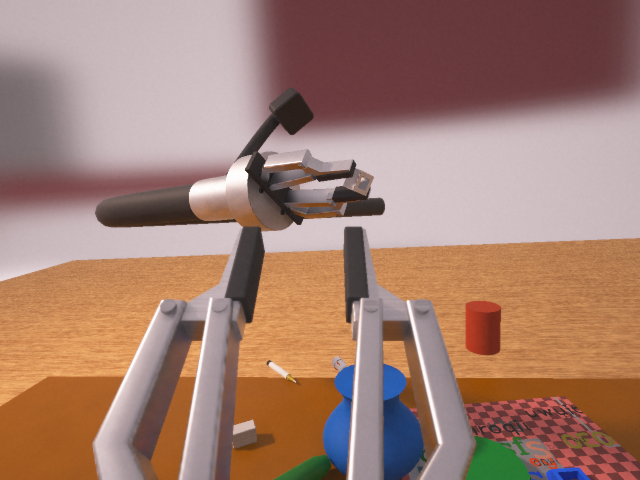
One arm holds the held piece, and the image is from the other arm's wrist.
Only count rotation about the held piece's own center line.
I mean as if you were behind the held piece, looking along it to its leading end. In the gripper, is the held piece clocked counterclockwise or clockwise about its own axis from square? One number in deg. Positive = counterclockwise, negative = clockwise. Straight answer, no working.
-24.0
